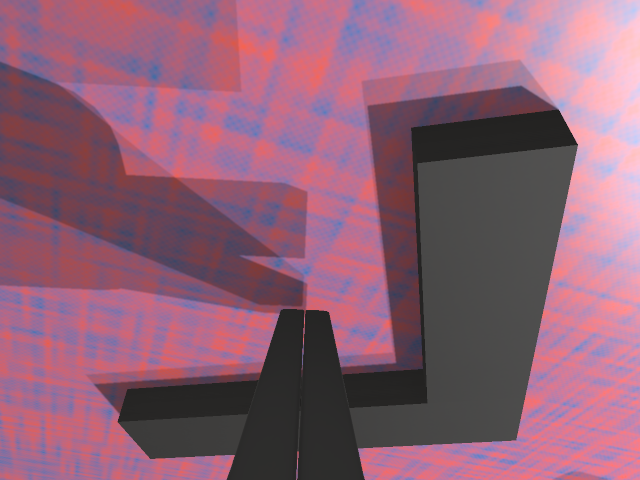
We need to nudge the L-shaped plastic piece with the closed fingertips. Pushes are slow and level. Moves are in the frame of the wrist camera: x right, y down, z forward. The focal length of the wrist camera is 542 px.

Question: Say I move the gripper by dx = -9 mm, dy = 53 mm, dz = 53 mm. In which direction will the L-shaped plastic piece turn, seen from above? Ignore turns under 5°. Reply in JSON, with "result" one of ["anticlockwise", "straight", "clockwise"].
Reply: {"result": "anticlockwise"}

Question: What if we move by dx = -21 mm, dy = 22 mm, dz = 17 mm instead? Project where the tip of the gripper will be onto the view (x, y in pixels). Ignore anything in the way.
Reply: (230, 392)
